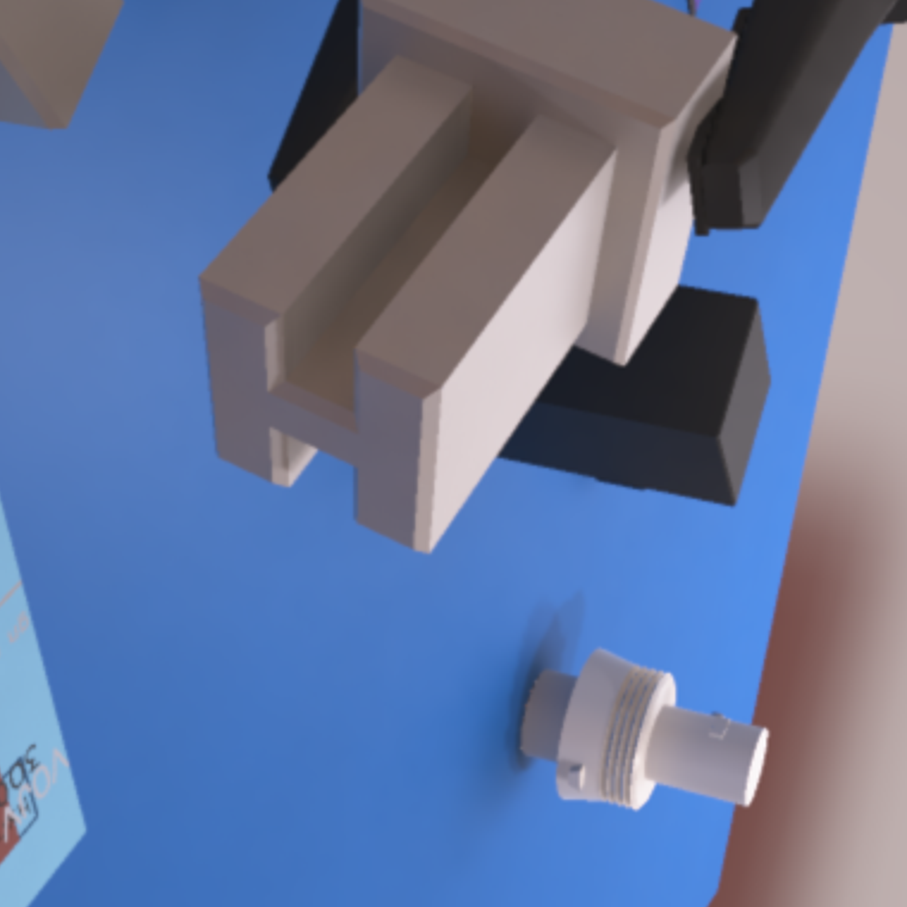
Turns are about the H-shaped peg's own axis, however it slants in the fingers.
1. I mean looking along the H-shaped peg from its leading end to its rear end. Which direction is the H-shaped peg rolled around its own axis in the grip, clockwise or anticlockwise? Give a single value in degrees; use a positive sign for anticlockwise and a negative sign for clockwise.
-18.6
